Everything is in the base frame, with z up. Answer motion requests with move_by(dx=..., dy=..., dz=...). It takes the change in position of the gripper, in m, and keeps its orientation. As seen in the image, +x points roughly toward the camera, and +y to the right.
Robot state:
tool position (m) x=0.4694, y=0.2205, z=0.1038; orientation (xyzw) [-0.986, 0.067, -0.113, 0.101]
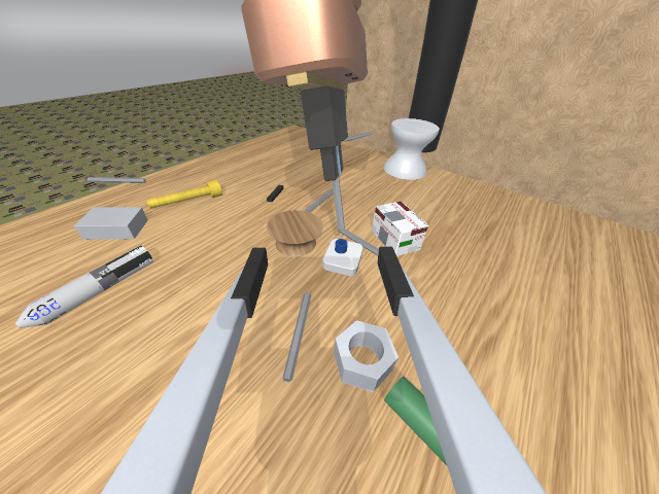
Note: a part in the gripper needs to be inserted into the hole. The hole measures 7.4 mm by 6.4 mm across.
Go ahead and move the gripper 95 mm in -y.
move_by(dx=0.0000, dy=-0.0950, dz=0.0000)
